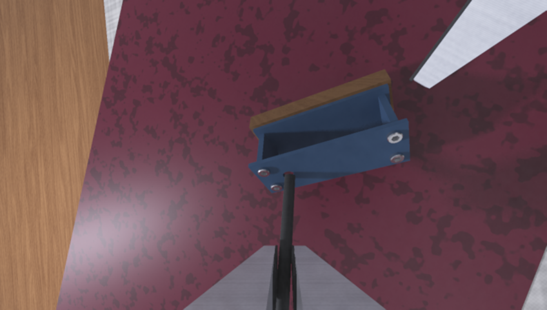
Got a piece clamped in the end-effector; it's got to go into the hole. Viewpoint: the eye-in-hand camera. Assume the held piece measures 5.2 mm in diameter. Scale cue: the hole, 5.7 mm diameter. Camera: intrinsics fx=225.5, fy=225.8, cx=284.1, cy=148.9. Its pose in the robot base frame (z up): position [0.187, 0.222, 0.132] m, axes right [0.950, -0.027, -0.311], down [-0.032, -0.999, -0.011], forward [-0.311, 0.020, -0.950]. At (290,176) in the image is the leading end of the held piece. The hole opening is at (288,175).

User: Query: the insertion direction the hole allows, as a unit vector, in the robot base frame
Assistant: [-0.19, 0.75, -0.63]

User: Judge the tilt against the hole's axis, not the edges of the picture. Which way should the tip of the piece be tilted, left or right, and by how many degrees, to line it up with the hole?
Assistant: Left, 4 degrees

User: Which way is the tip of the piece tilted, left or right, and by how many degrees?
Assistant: Right, 4 degrees

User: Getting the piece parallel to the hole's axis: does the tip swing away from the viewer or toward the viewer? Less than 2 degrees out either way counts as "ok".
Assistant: Away

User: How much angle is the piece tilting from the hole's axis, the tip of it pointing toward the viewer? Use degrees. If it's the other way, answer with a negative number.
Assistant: 11

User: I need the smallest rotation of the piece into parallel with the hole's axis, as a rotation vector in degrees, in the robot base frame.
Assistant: [-9, 3, 6]
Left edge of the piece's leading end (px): (284,175)
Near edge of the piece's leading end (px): (289,173)
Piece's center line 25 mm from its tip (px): (286,229)
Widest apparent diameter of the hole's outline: 12 px
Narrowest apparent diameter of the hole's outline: 7 px
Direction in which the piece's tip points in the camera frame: [0.07, -0.85, 0.52]

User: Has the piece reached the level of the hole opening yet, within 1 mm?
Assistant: Yes
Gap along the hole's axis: 0.7 mm
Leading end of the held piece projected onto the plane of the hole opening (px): (290,175)
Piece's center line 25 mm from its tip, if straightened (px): (291,226)
